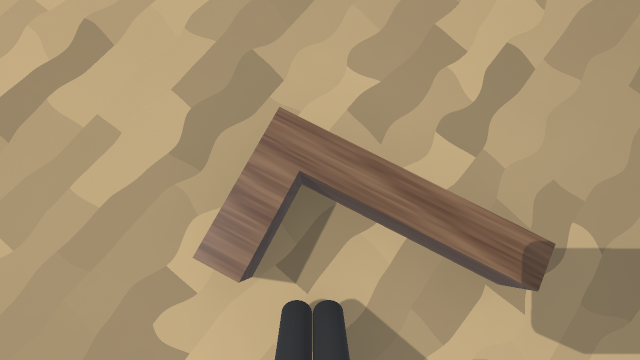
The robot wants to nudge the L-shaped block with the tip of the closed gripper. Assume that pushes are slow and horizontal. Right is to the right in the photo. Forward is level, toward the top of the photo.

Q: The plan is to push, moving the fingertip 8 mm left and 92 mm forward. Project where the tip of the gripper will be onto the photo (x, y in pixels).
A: (293, 90)

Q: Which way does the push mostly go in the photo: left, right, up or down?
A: up

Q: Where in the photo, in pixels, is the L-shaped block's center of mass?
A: (354, 204)

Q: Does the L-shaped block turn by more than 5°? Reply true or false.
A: true

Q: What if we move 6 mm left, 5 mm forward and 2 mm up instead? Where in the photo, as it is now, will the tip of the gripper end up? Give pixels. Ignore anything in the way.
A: (294, 310)

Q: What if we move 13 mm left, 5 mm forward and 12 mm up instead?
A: (272, 314)

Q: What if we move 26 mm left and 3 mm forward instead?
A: (243, 315)
